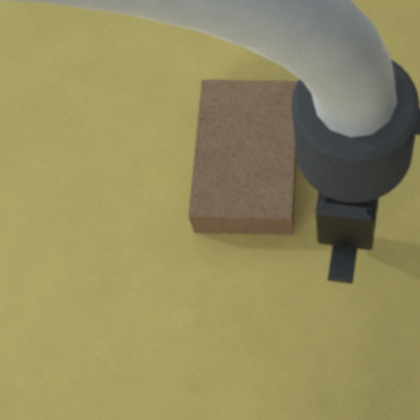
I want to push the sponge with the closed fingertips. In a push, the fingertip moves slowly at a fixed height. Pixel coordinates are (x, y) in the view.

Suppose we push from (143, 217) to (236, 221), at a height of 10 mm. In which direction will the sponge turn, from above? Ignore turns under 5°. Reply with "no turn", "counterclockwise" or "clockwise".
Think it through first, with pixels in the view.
In the view, it goes mostly right.
The center of mass is at (246, 156).
The push's line passes below the center of mass.
Pushing right, below the center of mass, turns it counterclockwise.
Answer: counterclockwise
